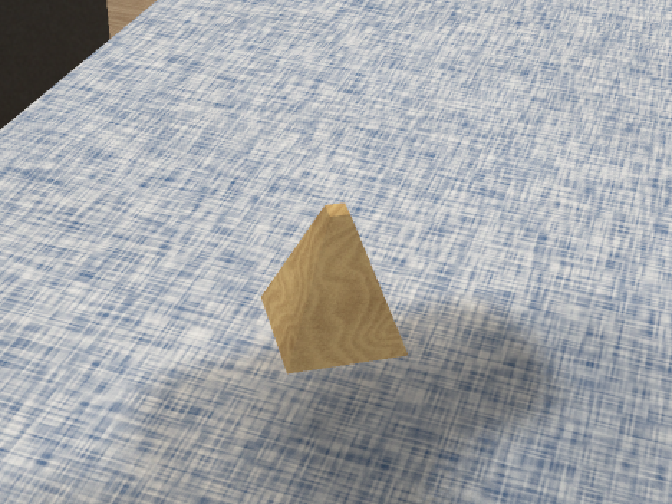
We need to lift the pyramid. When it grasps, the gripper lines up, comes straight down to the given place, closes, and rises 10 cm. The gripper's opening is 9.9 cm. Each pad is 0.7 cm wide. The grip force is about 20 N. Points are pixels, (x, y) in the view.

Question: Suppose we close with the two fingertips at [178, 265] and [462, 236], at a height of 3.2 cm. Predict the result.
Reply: It's held firmly, and lifts cleanly.
